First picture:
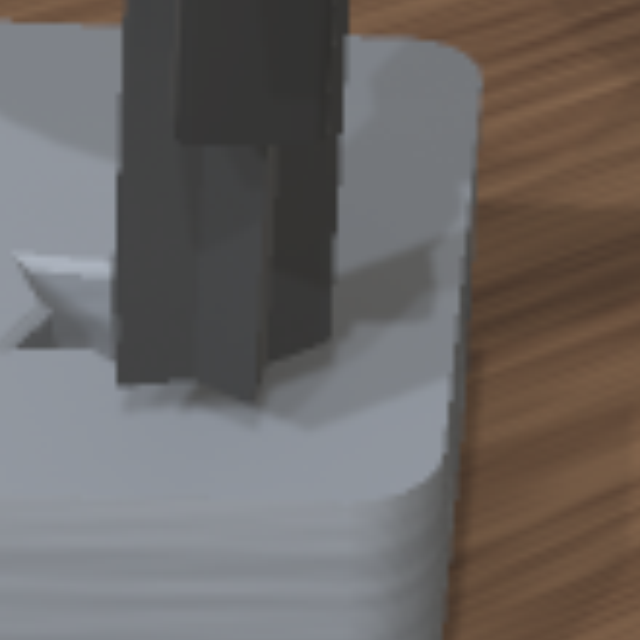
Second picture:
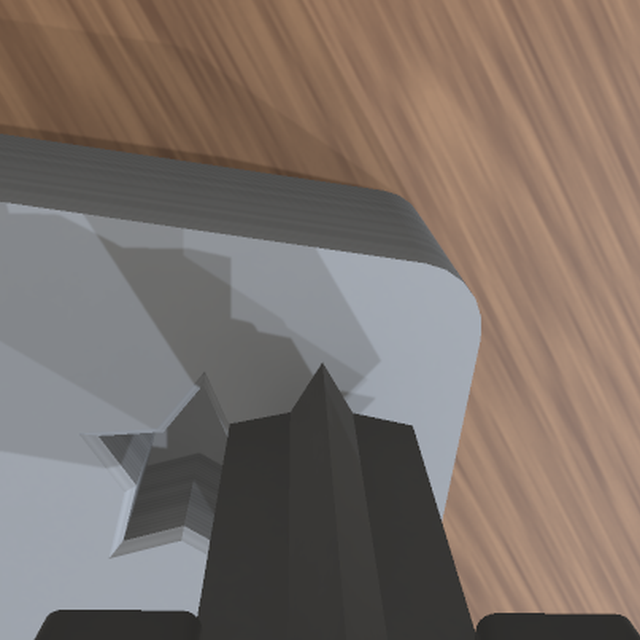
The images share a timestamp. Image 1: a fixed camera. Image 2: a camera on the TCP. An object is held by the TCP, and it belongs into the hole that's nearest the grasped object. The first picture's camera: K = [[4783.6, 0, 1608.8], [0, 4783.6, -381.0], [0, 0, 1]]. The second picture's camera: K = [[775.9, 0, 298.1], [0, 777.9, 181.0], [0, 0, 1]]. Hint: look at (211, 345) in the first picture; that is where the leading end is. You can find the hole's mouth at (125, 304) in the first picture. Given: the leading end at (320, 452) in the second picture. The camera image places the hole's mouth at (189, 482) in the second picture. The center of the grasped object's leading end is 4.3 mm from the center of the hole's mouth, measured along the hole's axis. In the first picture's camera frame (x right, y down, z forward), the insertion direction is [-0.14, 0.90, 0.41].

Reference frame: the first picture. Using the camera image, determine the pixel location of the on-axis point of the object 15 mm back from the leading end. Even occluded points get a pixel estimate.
(219, 176)

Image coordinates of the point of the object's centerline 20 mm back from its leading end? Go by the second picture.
(330, 612)

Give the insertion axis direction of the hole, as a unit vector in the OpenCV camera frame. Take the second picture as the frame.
[-0.01, -0.20, 0.98]

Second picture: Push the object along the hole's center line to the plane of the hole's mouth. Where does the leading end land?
(319, 428)

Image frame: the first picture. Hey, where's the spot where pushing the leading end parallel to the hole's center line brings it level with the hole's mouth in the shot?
(210, 392)

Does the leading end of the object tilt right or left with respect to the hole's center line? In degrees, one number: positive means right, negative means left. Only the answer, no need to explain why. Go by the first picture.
-1.0

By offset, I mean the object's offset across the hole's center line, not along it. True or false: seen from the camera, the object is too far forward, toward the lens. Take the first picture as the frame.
True

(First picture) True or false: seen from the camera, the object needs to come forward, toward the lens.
False

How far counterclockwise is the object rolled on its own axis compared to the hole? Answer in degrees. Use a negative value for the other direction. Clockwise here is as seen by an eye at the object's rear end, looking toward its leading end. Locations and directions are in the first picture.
8.0

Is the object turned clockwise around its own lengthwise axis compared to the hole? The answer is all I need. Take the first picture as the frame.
No

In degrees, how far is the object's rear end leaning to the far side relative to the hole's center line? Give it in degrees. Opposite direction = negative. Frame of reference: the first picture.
0.4

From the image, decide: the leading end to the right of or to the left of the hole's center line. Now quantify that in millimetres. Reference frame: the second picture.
Right, 12.1 mm

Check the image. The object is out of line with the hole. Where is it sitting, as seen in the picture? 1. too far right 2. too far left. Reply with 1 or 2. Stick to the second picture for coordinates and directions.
1
